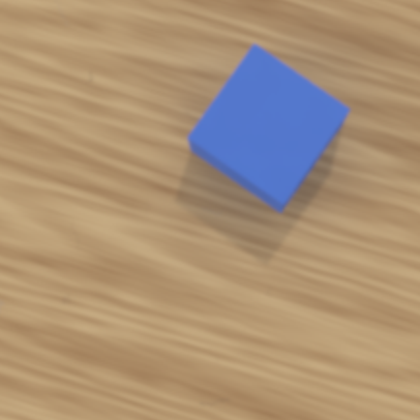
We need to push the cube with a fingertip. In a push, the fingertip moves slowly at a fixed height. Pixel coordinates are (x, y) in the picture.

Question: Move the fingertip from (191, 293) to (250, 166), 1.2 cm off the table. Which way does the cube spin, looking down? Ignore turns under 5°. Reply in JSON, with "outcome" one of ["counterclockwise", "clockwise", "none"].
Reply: {"outcome": "none"}

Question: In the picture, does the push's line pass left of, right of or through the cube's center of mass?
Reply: Through it
